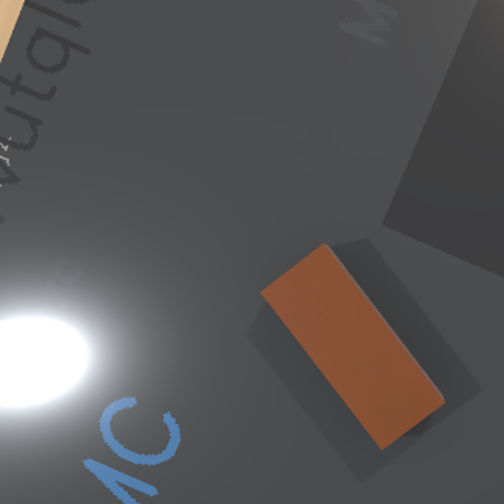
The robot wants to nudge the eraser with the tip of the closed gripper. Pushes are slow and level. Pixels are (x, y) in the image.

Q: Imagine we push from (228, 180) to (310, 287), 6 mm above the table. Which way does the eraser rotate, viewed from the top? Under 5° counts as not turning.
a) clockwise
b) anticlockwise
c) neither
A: c
